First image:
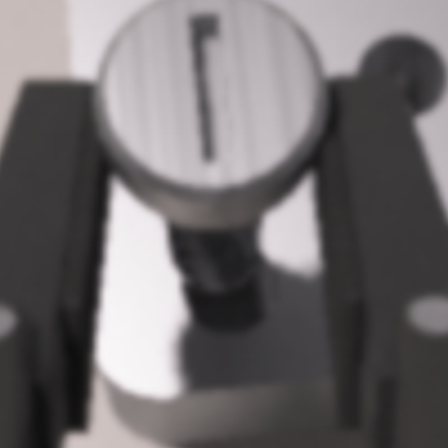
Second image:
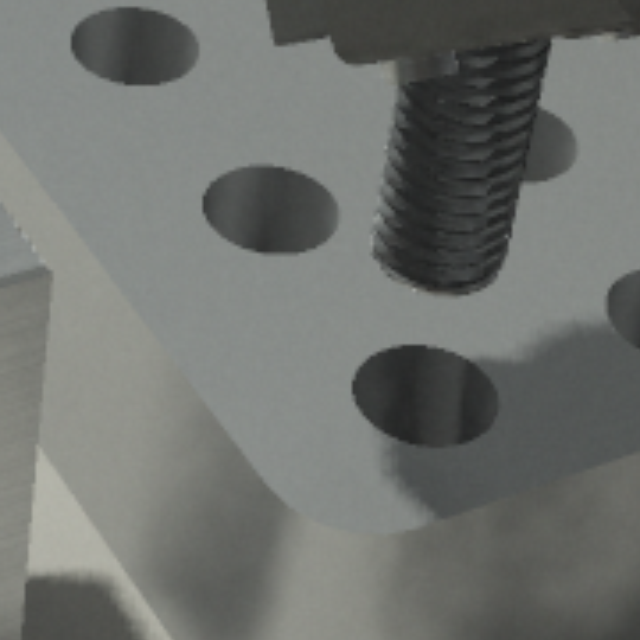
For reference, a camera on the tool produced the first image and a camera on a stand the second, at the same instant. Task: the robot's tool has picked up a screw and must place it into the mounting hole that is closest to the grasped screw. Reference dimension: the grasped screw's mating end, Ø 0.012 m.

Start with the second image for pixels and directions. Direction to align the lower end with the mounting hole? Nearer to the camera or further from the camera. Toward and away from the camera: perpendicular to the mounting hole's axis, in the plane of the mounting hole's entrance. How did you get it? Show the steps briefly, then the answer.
The second image: lower end at (436, 254), mounting hole at (425, 395)
The first image: lower end at (214, 247), mounting hole at (229, 285)
Let g be the gap along the axis, d the offset away from the second image's camera, and s the offset to the right in the second image
s ≈ -1.5 mm
In the second image it looks 12.0 mm out along the axis: 0.74 g + 0.68 d = 12.0
In the first image it looks -1.9 mm across the axis (right is positive): 0.55 d + 0.84 s = -1.9
Solving: g = 17.3 mm, d = -1.2 mm
Final answer: Further
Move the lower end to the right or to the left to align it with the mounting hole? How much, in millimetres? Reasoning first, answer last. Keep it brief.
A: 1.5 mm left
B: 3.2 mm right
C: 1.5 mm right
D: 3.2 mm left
Lower end at (436, 254), mounting hole at (425, 395)
Gap along the axis ≈ 17.5 mm
Pushed straight in, it lands at (407, 400)
Its miss has a component of 16.4 px to the left
Scale that way ≈ 11.22 px/mm
Offset = 16.4 / 11.22 = 1.5 mm
Final answer: C
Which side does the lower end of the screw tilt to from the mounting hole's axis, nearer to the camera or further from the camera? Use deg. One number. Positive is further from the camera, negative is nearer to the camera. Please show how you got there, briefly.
If it were straight, the screw would be seen about 50° from end-on
It's seen about 50° from end-on
Its tail end leans 50 - 50 = 0°
Final answer: 0
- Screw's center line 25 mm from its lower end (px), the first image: (213, 180)
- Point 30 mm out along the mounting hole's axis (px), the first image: (230, 213)
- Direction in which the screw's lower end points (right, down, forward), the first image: [-0.02, 0.45, 0.89]
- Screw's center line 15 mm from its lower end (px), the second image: (463, 118)
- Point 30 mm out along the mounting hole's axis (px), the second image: (477, 136)
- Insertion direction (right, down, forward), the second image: [-0.07, 0.77, 0.64]
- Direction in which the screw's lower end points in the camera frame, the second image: [-0.07, 0.76, 0.64]
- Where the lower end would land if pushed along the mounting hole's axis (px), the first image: (215, 286)
